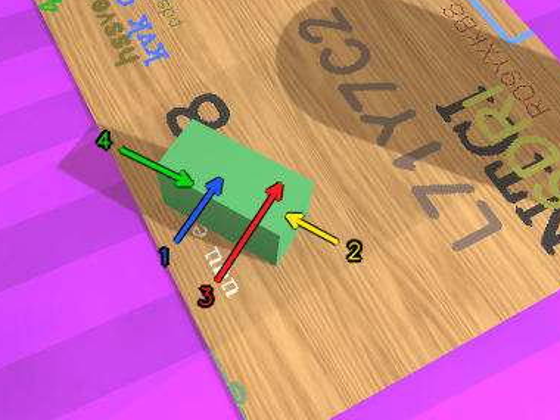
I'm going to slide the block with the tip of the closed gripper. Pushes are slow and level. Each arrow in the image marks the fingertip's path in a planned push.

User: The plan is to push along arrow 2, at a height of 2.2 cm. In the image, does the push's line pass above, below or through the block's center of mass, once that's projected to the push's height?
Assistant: Through it

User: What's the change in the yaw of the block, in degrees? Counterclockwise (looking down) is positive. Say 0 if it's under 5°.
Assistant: 0
